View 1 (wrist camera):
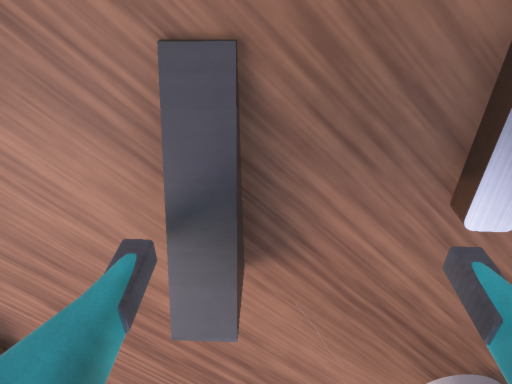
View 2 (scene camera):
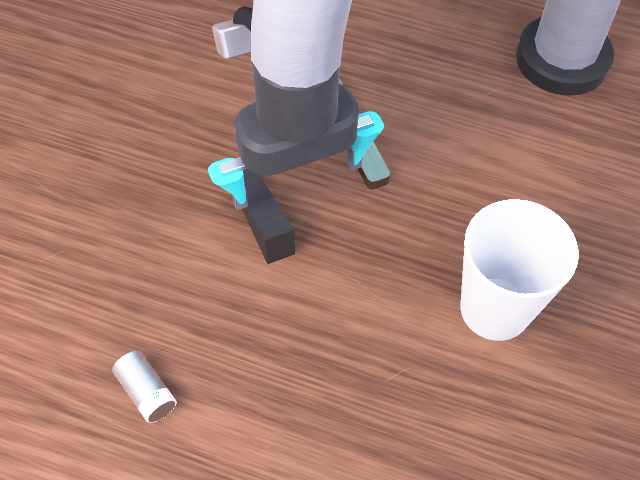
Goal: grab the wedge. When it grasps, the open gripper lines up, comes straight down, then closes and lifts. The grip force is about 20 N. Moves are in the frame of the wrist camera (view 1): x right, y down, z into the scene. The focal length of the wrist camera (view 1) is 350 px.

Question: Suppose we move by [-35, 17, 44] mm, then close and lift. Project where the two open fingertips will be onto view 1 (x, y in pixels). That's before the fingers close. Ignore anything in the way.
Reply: [107, 272] and [312, 278]

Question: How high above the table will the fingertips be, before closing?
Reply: 10 mm

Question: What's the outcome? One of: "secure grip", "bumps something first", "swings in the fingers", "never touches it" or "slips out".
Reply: secure grip

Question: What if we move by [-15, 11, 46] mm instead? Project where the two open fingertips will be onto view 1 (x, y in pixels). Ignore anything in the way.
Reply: [151, 257] and [355, 262]

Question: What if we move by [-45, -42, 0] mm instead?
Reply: [16, 119] and [301, 123]

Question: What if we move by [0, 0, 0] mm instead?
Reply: [155, 250] and [444, 257]
